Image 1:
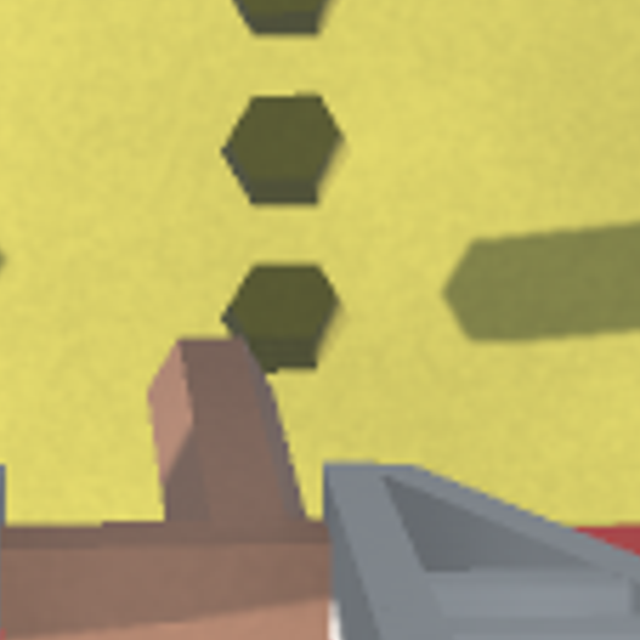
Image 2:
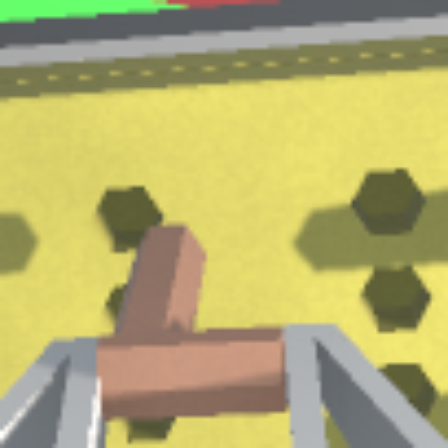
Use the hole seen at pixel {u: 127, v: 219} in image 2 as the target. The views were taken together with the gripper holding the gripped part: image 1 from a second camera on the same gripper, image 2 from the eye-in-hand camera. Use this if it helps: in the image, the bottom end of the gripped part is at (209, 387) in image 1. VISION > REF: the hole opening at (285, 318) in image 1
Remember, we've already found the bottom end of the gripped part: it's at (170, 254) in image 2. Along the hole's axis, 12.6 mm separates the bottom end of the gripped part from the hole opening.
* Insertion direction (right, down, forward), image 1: [0.01, -0.28, 0.96]
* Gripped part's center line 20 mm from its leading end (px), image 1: (235, 513)
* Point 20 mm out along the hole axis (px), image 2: (117, 285)
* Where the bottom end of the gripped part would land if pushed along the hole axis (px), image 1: (206, 322)
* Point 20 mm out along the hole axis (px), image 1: (300, 426)
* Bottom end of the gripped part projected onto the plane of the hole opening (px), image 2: (173, 214)
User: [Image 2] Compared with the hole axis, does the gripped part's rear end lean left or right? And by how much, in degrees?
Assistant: 2° left
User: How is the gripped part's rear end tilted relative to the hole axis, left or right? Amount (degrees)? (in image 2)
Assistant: 2° left
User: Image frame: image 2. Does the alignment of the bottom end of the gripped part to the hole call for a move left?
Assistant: Yes
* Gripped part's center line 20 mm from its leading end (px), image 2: (154, 328)
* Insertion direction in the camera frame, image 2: [0.07, -0.17, 0.98]
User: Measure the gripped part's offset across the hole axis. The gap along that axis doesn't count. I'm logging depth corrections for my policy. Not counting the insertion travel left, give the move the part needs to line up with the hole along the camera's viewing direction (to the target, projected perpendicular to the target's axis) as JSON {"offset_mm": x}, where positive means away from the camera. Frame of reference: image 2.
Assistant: {"offset_mm": 1.0}
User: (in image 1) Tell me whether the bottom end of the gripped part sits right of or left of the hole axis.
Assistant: Left
